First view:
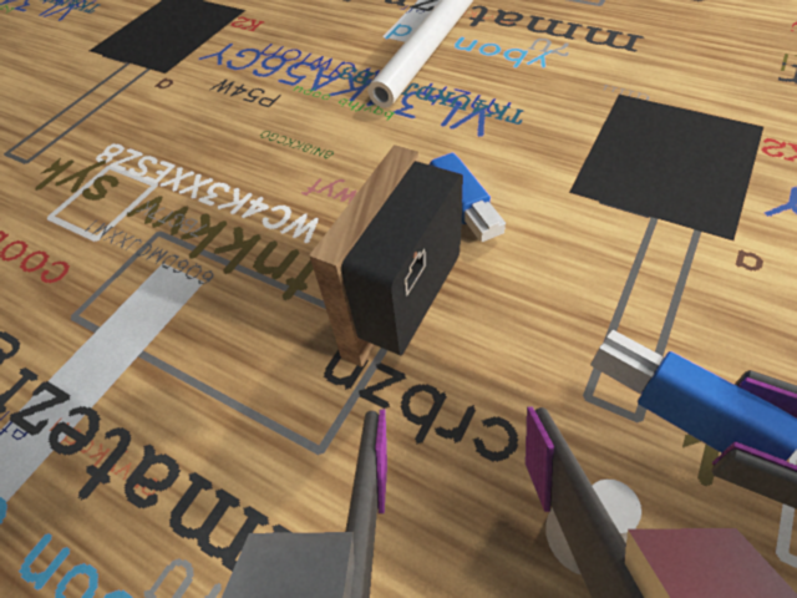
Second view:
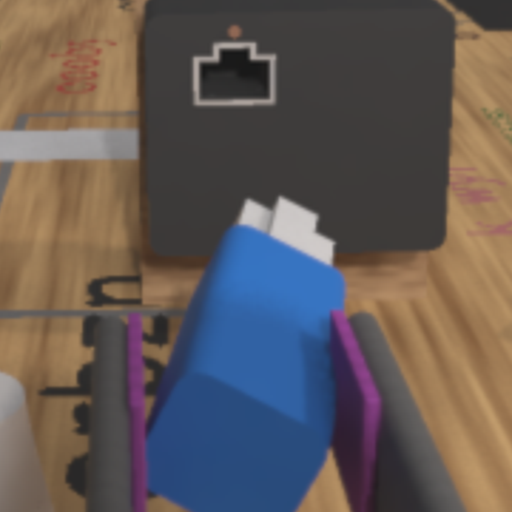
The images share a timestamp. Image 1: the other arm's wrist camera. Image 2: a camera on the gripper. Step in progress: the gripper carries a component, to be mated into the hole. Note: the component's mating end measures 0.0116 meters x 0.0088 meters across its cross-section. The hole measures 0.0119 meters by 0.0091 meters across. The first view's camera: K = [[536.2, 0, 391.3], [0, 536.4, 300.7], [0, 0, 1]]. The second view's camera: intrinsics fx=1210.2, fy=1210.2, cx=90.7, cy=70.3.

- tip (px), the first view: (601, 347)
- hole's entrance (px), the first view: (415, 272)
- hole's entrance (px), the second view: (234, 80)
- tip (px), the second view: (278, 242)
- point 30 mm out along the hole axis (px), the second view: (253, 136)
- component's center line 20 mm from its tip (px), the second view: (262, 313)
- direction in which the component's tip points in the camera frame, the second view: [0.23, -0.25, 0.94]
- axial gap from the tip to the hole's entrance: 58.9 mm
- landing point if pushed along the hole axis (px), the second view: (235, 103)
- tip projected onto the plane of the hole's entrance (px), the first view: (416, 280)
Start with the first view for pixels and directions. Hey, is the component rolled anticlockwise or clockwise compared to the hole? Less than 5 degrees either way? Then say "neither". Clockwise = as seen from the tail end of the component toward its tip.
clockwise
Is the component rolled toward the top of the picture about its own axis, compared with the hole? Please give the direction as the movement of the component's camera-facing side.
yes
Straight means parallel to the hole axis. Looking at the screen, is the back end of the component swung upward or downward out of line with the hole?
downward
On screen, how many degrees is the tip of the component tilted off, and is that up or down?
9°, up
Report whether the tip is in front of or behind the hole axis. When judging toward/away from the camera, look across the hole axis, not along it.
behind
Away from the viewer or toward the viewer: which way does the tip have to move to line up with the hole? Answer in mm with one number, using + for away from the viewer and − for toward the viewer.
-3.5
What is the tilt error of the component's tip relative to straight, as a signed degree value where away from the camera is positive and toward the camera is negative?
+7°
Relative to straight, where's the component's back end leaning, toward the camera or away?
It's leaning toward the camera.
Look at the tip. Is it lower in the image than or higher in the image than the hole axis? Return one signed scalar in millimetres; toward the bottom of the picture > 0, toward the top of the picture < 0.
2.2
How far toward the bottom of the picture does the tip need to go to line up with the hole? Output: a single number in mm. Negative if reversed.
-2.2
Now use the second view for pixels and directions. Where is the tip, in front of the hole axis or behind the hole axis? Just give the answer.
behind
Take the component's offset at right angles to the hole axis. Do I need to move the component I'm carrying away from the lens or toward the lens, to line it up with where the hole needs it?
I need to move it toward the lens.
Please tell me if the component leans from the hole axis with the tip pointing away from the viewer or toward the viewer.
away
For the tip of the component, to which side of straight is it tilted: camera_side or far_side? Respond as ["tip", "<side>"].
["tip", "far_side"]
